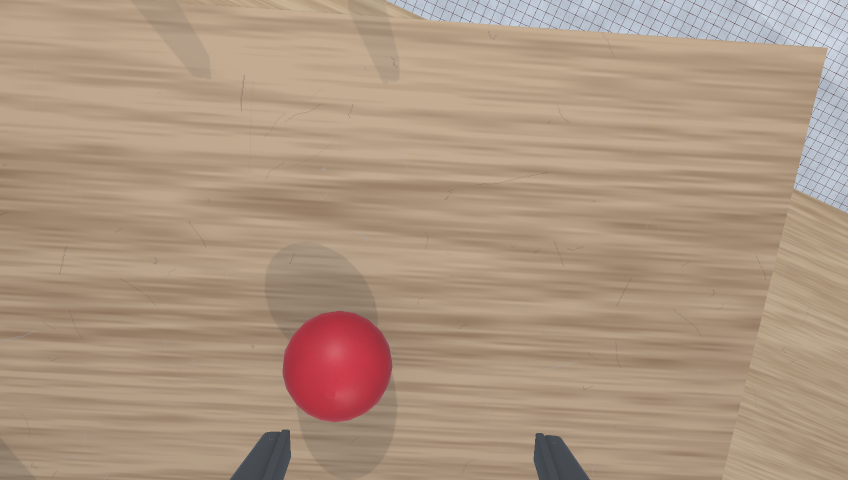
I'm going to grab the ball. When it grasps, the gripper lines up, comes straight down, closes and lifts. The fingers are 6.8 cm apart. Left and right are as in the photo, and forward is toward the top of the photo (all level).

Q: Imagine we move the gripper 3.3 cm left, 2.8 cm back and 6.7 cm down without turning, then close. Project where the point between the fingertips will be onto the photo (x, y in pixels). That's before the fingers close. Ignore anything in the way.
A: (333, 400)

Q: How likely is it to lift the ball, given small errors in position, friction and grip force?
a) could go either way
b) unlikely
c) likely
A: b

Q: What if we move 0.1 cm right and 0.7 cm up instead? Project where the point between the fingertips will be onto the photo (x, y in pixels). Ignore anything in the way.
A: (414, 461)

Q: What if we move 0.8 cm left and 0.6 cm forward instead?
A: (383, 425)
